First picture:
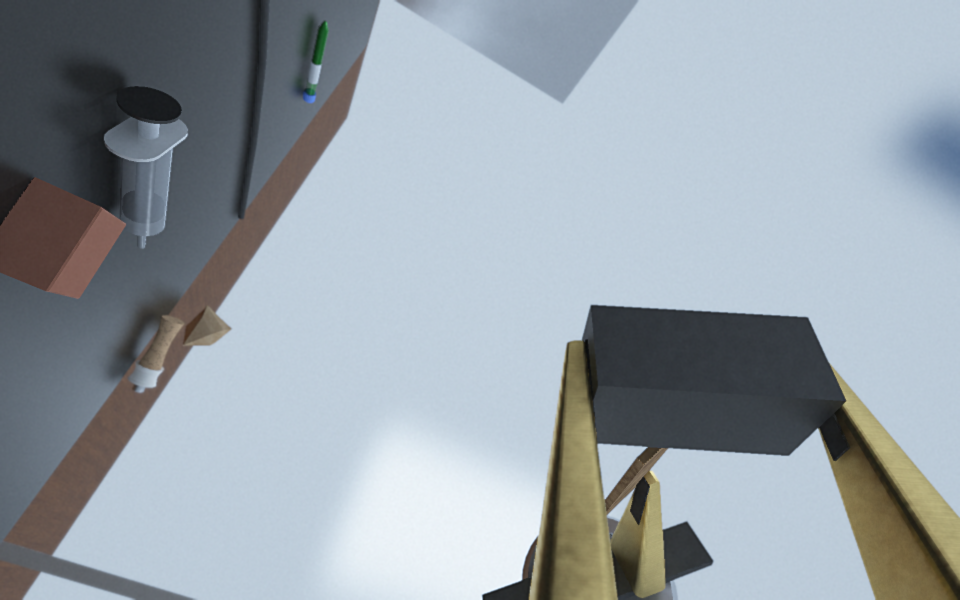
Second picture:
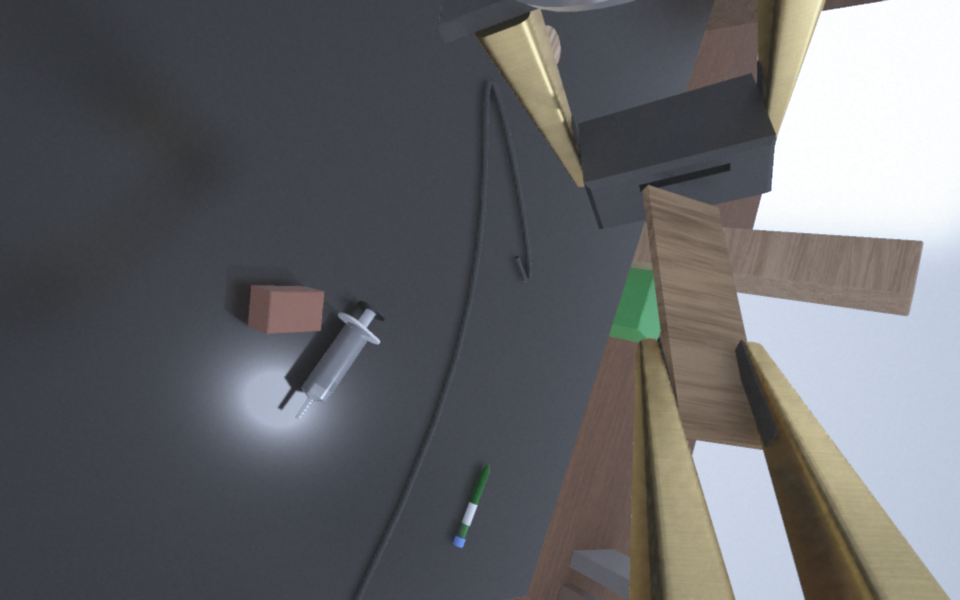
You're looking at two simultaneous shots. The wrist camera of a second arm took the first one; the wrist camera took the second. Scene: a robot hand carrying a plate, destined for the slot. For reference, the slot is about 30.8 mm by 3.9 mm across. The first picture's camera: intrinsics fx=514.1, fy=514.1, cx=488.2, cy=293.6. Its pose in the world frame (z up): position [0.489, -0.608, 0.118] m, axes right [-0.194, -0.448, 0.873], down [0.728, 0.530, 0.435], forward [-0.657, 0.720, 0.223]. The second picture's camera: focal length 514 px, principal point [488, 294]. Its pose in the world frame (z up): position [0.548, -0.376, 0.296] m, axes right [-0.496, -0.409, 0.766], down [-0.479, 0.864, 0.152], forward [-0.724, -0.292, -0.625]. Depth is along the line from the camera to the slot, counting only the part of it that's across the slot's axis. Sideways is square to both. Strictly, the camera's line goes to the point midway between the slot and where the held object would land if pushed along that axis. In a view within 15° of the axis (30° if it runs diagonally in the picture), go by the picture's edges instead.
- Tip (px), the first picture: [669, 433]
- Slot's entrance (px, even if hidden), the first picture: [684, 429]
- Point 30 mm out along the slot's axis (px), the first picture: [659, 468]
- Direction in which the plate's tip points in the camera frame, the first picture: [0.05, -0.62, -0.78]
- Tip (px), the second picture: [681, 198]
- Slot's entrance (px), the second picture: [683, 178]
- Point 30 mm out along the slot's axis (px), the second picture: [699, 244]
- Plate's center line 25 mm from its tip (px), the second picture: [691, 258]
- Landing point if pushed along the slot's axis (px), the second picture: [677, 183]
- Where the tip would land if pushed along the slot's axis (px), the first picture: [675, 423]

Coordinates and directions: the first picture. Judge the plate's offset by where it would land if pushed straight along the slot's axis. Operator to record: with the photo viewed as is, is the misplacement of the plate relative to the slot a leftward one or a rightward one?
Leftward

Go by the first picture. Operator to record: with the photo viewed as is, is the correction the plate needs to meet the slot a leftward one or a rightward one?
Rightward

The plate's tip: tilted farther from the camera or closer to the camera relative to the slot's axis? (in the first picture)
Closer

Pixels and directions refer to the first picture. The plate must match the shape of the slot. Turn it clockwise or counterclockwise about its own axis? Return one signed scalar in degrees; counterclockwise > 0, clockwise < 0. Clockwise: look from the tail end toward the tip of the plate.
+43.1

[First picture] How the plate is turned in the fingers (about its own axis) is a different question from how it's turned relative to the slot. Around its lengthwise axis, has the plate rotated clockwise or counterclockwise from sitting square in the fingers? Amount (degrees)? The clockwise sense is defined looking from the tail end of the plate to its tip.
21.8° clockwise

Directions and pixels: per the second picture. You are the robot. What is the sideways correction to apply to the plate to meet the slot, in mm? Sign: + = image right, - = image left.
+2.5 mm

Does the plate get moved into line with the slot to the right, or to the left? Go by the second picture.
right
